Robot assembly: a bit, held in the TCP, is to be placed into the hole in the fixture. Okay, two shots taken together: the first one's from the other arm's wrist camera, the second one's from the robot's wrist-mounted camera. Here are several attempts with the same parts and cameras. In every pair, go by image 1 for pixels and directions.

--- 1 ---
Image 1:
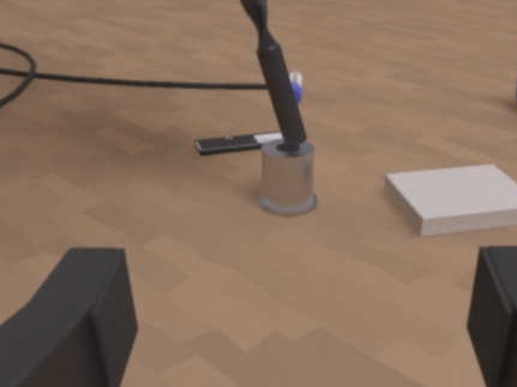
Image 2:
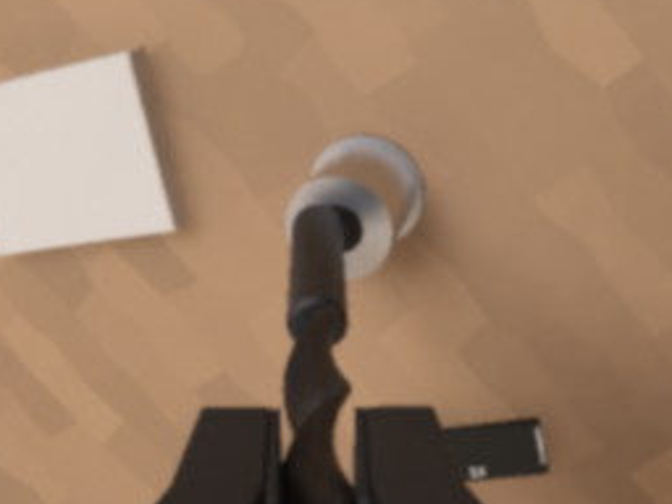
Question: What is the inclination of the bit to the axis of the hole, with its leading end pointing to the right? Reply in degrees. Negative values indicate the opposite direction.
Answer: 16.2
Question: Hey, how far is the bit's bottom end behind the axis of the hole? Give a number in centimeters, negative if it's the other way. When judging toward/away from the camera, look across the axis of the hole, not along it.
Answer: -0.13
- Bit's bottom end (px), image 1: (296, 142)
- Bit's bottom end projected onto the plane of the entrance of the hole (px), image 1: (296, 148)
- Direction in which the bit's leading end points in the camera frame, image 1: [0.26, 0.85, 0.45]

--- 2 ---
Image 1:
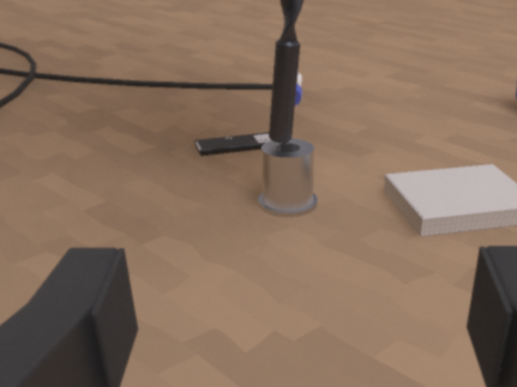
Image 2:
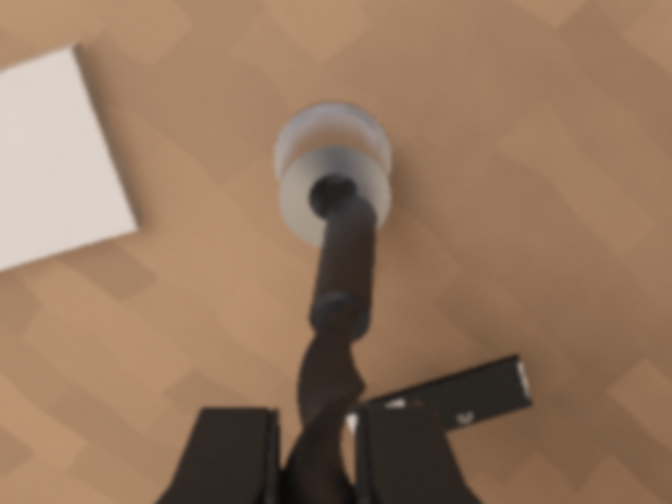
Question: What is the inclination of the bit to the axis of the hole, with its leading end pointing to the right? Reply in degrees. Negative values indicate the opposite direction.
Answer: -4.8
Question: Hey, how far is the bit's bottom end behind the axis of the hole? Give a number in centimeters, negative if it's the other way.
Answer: 0.32
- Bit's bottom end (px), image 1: (280, 139)
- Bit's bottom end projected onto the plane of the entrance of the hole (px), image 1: (280, 144)
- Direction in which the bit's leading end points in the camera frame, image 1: [-0.10, 0.89, 0.45]

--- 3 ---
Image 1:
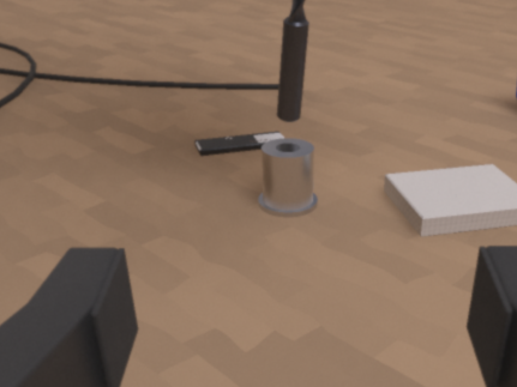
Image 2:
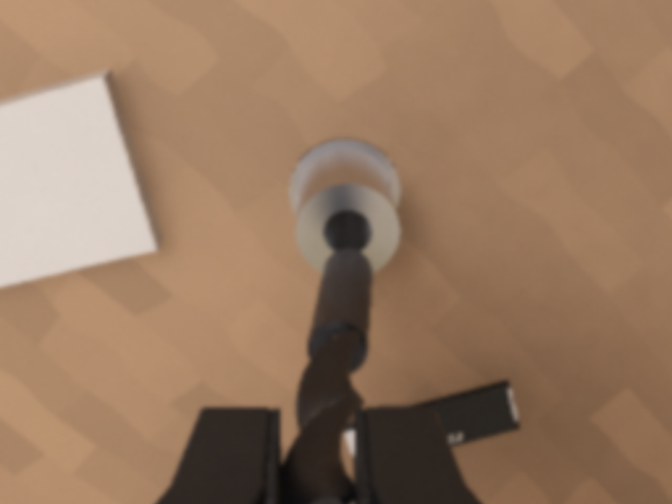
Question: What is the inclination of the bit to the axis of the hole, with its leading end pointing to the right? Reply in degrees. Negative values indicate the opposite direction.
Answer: -4.3
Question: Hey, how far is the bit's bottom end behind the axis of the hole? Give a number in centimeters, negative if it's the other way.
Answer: 0.34
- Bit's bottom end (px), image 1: (288, 117)
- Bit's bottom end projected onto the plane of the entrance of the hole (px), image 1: (288, 144)
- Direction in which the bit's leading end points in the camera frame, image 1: [-0.10, 0.81, 0.58]

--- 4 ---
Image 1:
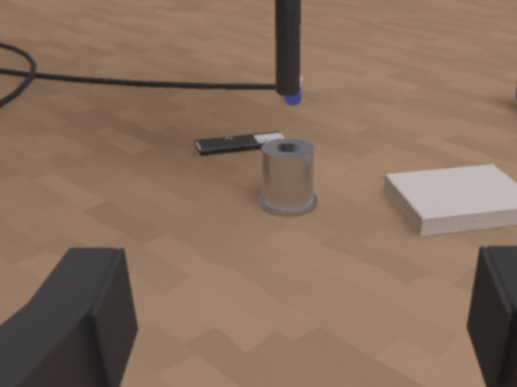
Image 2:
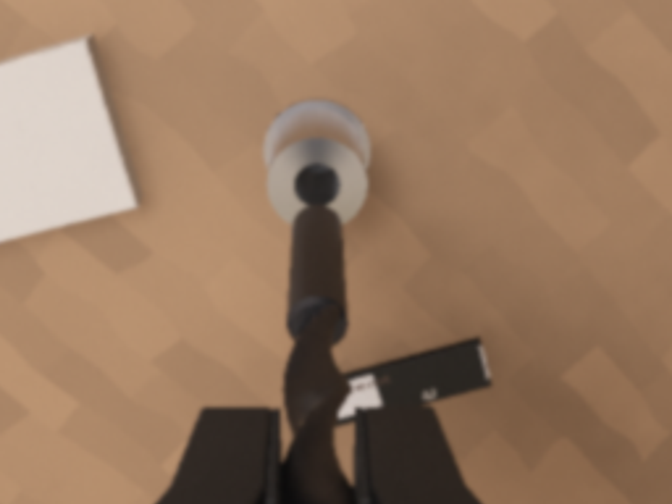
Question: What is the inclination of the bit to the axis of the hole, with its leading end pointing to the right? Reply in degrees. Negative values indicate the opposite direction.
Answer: 0.0
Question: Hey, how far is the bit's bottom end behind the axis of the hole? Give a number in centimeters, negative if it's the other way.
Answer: 0.00
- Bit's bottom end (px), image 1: (287, 93)
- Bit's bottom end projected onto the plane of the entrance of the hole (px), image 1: (287, 147)
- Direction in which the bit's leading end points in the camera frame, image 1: [-0.02, 0.88, 0.48]

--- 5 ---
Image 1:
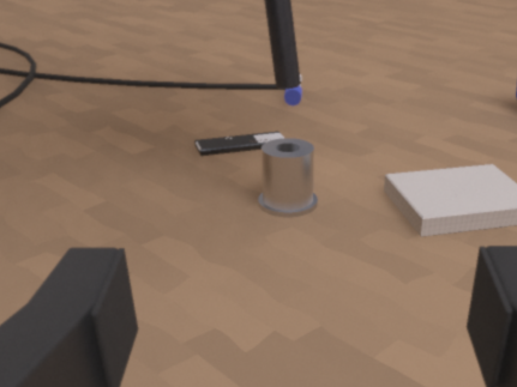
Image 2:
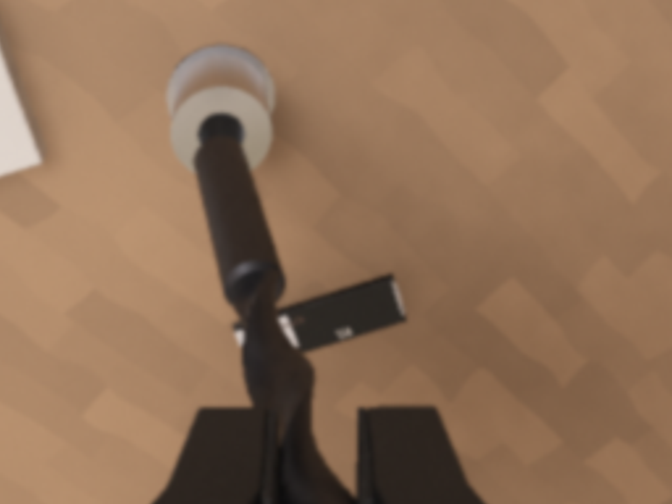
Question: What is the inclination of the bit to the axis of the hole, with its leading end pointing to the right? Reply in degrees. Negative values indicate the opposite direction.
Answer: 7.2
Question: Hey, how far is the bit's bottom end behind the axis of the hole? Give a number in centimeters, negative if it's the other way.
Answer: -0.69
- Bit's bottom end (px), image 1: (288, 87)
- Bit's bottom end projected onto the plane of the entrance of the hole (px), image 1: (288, 153)
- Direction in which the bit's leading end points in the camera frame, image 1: [0.11, 0.92, 0.37]
